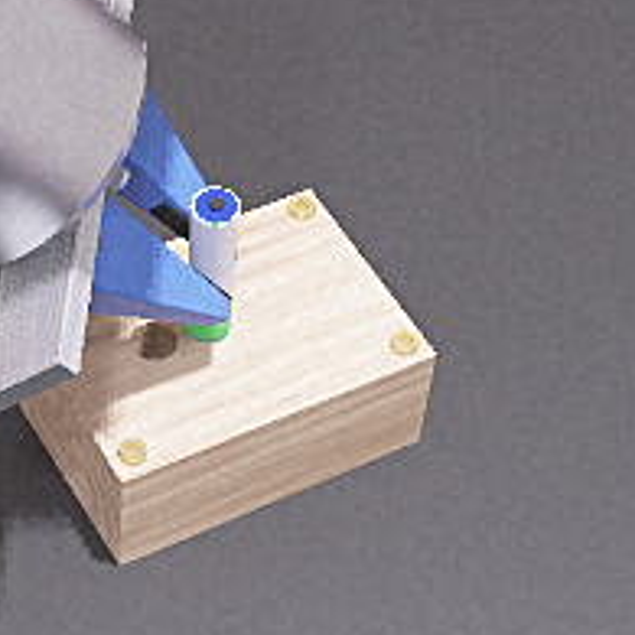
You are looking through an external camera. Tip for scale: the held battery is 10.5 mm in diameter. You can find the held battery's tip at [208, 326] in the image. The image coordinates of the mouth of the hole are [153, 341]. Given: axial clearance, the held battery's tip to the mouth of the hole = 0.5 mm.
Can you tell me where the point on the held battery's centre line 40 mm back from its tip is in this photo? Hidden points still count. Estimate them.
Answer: [215, 217]

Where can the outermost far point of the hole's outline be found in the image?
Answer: [154, 322]

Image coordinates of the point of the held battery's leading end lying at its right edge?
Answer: [229, 327]

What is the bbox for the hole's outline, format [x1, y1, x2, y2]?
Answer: [128, 322, 178, 360]

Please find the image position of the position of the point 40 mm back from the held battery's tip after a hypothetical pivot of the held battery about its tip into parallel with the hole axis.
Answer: [216, 205]

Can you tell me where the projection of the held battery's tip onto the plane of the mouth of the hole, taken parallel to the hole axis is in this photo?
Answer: [208, 327]

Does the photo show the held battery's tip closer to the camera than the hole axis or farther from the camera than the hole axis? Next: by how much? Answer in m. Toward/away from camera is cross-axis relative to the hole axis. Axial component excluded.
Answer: farther, 0.0049 m

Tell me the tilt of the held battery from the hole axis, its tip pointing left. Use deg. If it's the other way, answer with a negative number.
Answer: -0.4

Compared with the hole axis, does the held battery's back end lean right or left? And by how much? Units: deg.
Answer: left, 0.4 deg

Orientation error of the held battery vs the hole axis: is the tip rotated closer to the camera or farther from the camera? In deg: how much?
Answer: farther, 4.6 deg

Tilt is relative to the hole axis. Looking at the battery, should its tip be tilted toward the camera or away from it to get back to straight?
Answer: toward
